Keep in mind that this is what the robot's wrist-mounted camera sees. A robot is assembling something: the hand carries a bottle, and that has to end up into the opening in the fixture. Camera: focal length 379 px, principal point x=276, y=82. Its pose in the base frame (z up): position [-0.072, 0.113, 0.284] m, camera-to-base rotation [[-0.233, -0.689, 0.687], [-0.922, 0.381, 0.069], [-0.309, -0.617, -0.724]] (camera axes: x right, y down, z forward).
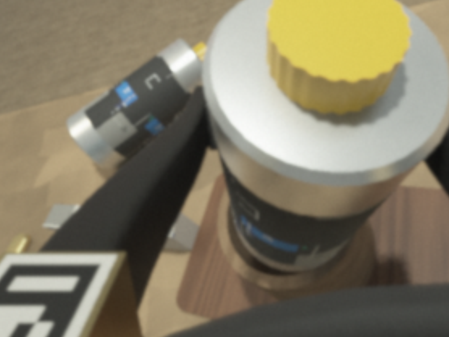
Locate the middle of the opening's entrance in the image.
x=285, y=206

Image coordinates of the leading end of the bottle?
x=292, y=206

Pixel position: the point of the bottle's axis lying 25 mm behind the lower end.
x=296, y=190

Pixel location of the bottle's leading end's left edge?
x=237, y=208

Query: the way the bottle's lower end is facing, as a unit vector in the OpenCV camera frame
[-0.03, 0.55, 0.83]

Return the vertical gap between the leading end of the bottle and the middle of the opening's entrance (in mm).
10.3

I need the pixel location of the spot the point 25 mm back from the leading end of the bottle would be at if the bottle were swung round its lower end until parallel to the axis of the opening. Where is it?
x=276, y=185

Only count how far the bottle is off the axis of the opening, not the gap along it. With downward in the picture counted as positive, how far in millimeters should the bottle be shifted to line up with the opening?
-4.8 mm

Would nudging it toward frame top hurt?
No

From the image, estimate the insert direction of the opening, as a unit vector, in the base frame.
[0.00, 0.00, -1.00]

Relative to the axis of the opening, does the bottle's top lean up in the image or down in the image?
down

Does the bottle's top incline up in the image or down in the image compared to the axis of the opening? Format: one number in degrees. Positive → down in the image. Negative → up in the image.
7

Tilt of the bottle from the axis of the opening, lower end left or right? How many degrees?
20° left

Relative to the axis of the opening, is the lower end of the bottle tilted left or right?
left

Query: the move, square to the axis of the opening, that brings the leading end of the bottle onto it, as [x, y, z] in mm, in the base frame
[6.3, 5.2, 0.0]

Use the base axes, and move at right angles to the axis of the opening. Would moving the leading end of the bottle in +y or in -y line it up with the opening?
+y

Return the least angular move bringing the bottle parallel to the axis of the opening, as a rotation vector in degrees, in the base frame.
[-18, 12, 0]

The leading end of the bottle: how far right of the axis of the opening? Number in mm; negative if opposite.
6.6
